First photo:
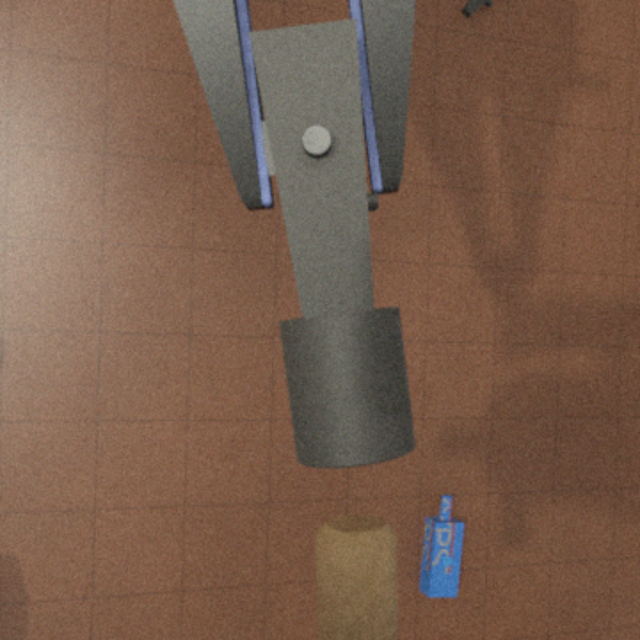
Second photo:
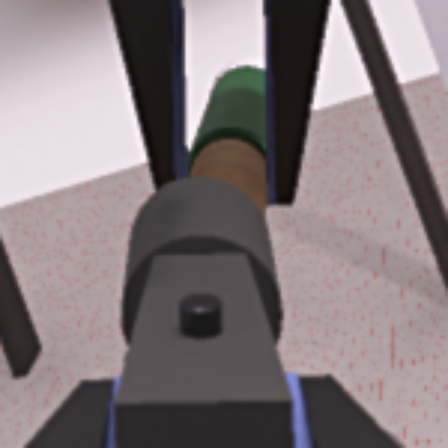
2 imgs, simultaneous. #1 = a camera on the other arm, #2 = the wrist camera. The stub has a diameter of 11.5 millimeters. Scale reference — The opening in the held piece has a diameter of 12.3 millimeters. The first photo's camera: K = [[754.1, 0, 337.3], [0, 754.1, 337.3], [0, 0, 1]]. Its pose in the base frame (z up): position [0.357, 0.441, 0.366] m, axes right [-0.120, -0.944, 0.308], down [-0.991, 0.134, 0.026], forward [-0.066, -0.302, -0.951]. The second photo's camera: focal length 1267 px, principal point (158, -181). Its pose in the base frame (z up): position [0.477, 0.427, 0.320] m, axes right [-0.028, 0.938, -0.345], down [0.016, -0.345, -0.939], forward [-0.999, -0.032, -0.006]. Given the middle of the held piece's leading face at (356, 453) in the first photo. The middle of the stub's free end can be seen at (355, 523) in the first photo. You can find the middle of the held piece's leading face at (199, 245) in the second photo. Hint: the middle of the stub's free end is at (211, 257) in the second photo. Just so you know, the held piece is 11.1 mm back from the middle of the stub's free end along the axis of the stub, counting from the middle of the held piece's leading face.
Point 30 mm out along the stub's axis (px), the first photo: (352, 310)
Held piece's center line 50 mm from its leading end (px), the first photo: (309, 73)
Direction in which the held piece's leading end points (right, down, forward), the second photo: [0.02, -0.03, 1.00]
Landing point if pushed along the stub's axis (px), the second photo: (208, 212)
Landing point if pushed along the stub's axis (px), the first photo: (357, 535)
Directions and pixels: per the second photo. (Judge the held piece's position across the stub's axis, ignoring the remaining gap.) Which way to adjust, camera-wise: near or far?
Far.
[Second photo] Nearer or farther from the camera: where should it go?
farther
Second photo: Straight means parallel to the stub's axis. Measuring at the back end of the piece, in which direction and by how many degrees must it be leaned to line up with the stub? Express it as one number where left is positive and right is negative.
+6°
